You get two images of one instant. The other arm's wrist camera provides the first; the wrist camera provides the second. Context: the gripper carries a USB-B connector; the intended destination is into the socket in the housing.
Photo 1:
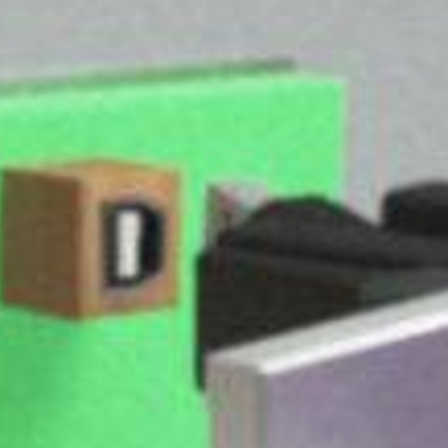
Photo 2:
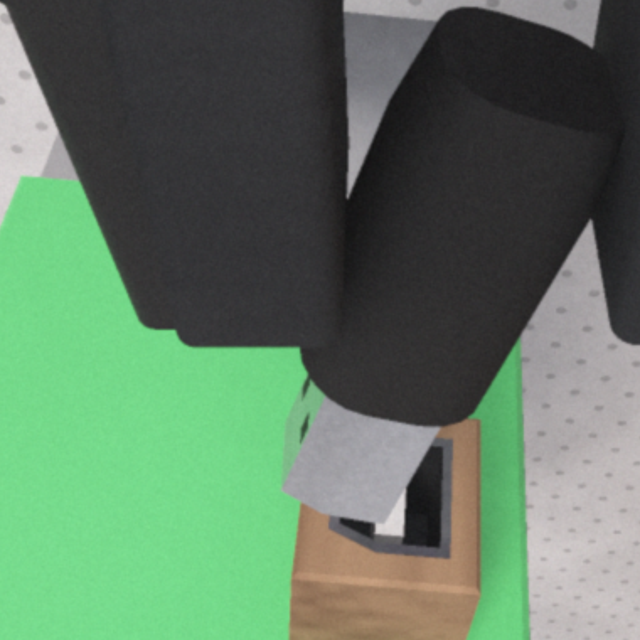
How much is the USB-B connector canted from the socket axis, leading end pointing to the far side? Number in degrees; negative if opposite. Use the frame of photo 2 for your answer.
-10
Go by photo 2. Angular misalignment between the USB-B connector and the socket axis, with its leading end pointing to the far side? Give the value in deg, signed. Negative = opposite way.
-10
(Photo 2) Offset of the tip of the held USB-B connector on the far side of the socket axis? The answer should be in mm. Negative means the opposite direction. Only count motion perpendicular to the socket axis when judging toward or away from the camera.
-4.1
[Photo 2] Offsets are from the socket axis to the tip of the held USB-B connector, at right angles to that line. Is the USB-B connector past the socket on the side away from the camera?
No
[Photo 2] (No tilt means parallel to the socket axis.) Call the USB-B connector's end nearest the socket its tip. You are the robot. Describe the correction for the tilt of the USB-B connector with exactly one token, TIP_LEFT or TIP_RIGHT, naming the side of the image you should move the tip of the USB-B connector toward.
TIP_RIGHT
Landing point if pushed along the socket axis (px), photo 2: (326, 533)
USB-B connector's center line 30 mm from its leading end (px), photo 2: (497, 141)
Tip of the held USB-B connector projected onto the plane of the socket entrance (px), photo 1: (168, 204)
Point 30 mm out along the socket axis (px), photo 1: (332, 280)
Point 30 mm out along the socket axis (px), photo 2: (432, 249)
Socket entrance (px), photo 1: (133, 245)
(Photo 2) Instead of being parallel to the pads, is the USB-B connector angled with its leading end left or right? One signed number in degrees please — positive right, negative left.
-20
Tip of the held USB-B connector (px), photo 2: (332, 467)
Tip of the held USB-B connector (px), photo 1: (233, 214)
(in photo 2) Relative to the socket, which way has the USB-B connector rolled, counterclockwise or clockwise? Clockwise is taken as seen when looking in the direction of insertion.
Counterclockwise
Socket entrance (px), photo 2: (392, 491)
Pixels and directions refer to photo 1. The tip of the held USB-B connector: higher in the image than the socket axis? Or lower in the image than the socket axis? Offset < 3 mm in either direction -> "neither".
Higher
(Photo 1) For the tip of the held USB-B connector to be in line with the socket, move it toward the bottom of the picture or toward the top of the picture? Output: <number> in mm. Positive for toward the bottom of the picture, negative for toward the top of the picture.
4.8
